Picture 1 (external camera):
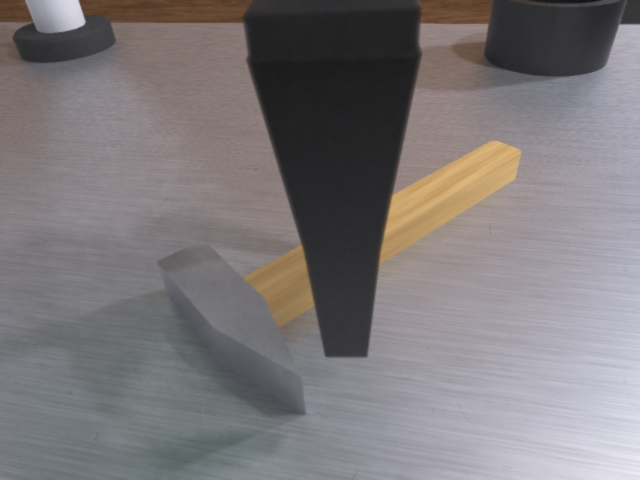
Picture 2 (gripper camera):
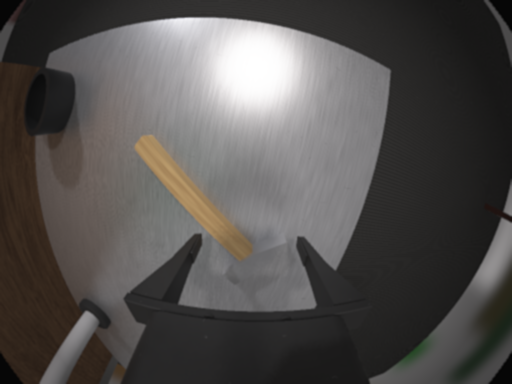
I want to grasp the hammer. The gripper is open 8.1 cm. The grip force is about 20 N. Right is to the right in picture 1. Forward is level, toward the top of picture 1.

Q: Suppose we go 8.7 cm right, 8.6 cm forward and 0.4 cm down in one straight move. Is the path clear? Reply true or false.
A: true
